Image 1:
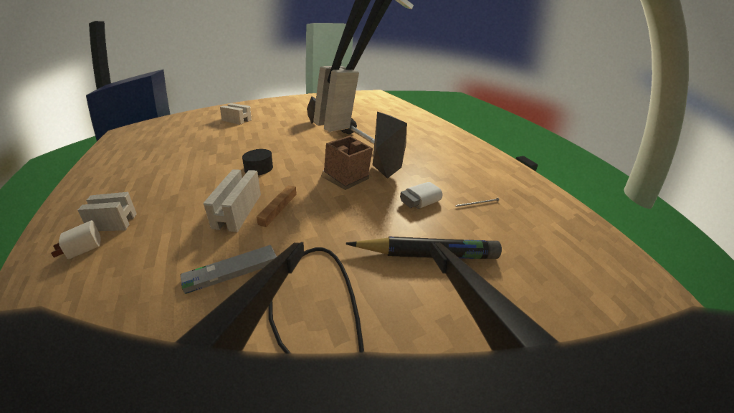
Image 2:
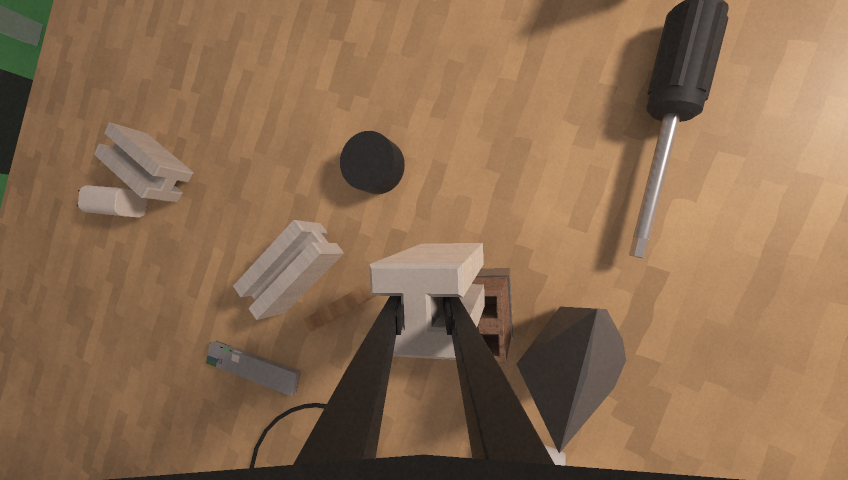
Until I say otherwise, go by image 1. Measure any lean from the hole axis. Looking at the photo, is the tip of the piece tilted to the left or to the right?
To the left.
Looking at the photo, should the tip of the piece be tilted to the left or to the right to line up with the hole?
To the right.
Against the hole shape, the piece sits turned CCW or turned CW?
CW
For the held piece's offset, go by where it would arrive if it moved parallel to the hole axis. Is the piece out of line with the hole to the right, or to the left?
left
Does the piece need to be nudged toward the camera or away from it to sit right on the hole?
Toward it
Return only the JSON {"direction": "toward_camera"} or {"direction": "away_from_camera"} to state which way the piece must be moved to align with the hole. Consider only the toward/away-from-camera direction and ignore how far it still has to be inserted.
{"direction": "toward_camera"}
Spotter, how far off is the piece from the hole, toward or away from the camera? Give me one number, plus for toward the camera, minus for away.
-19 mm
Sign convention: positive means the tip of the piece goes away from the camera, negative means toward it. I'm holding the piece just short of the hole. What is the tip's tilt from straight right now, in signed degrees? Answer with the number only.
-2
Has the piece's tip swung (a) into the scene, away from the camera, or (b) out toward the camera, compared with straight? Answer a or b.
b
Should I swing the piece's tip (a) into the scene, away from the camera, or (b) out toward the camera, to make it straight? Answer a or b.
a
